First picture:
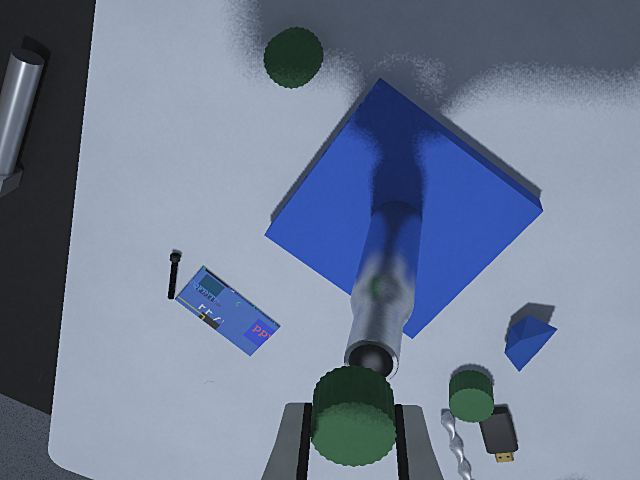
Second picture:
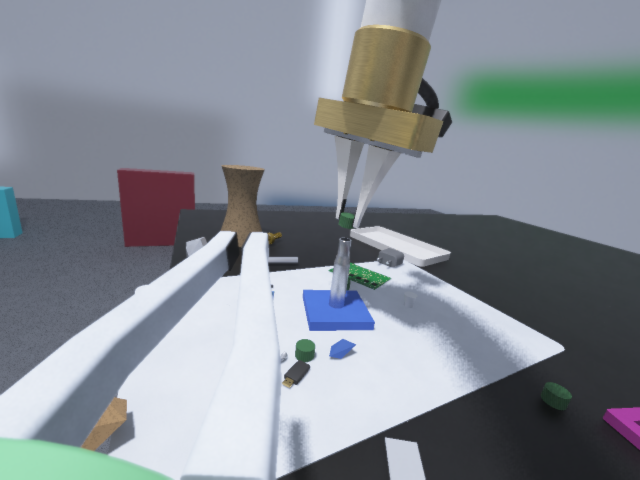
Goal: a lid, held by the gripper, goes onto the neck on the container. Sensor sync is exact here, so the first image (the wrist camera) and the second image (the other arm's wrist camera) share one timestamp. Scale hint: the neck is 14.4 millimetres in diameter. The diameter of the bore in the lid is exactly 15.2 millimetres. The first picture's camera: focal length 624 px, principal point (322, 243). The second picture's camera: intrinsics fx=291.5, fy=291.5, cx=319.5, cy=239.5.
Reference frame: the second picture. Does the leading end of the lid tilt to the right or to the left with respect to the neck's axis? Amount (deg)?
6° left
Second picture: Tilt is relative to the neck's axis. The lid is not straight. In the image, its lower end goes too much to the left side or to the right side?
left
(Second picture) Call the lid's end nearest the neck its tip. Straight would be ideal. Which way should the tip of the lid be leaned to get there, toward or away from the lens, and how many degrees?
Toward the lens, 5°
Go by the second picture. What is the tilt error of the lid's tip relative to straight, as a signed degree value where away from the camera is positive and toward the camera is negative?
+5°
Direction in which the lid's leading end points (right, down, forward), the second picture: [-0.20, 0.90, 0.39]
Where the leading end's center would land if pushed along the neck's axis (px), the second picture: (344, 238)
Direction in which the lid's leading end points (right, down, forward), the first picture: [0.05, -0.46, 0.89]
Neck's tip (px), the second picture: (345, 239)
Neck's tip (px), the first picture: (370, 362)
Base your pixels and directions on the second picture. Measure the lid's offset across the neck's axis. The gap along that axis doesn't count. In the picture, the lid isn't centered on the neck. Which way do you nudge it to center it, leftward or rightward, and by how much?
Rightward, 0.9 mm
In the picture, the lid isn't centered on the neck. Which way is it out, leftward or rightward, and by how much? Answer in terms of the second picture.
Leftward, 0.9 mm
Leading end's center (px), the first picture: (353, 397)
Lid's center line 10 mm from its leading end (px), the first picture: (353, 427)
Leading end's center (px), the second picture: (346, 225)
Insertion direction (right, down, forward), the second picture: [-0.11, 0.95, 0.30]
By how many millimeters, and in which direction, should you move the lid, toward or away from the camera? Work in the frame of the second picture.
2.8 mm toward the camera
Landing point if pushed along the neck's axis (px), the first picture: (361, 356)
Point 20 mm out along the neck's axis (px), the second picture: (347, 222)
